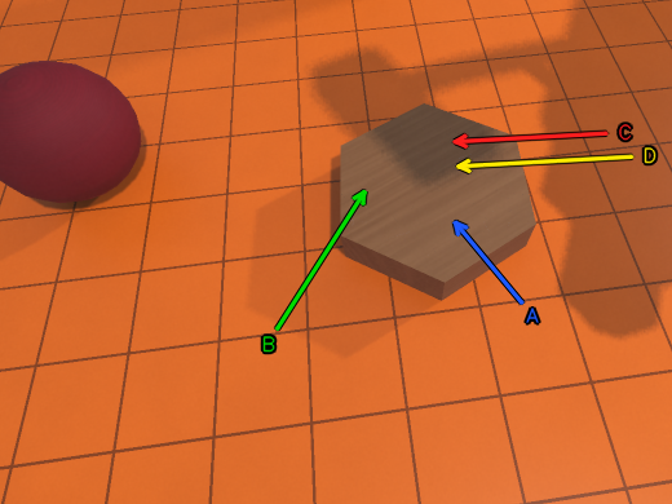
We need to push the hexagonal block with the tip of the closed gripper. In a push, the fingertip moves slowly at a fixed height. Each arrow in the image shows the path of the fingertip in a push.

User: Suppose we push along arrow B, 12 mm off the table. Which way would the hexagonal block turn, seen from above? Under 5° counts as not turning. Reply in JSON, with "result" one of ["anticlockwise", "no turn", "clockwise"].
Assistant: {"result": "clockwise"}
